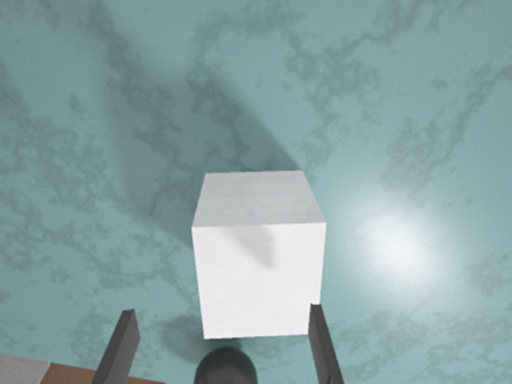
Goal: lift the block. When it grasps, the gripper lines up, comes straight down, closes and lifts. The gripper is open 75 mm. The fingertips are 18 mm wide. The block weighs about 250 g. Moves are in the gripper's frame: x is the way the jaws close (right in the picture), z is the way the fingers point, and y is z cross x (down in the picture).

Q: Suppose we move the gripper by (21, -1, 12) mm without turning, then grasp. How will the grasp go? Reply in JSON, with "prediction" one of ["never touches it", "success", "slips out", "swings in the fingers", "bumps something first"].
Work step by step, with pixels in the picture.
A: Open fingertips: (188, 300) and (346, 295)
Their height above the table: 75 mm
Way in: clear.
Between the pads: nothing. They close 10 mm short of it.
Answer: {"prediction": "never touches it"}
